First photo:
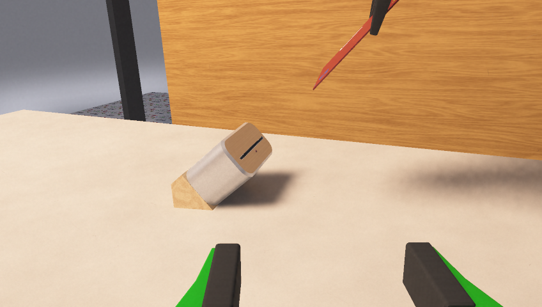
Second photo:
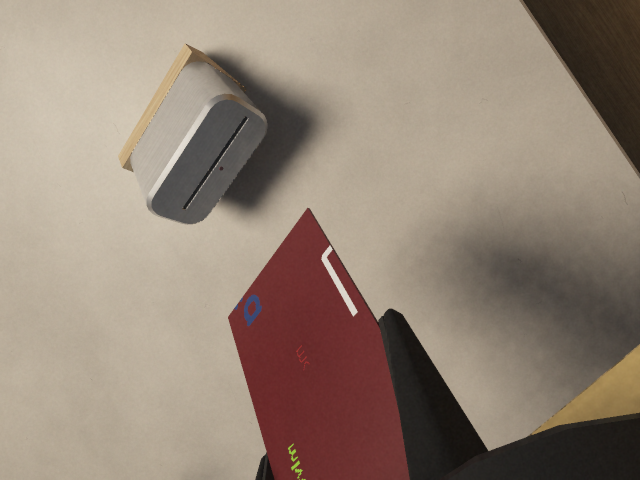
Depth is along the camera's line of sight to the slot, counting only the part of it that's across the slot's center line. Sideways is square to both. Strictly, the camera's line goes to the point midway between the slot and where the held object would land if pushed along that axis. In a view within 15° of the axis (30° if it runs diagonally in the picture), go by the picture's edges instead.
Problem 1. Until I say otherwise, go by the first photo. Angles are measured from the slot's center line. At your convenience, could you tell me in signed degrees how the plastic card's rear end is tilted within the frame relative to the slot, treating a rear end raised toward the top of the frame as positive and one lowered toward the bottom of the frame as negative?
+6°
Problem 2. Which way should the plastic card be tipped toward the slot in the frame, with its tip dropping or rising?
rising
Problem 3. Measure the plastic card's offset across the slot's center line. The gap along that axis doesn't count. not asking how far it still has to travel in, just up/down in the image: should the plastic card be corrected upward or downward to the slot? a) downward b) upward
a
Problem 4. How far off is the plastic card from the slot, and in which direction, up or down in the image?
7.2 mm up
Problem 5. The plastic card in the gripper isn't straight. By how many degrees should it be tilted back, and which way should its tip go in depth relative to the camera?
4°, tip toward the camera
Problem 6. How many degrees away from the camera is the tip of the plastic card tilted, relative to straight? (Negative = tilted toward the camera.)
4°
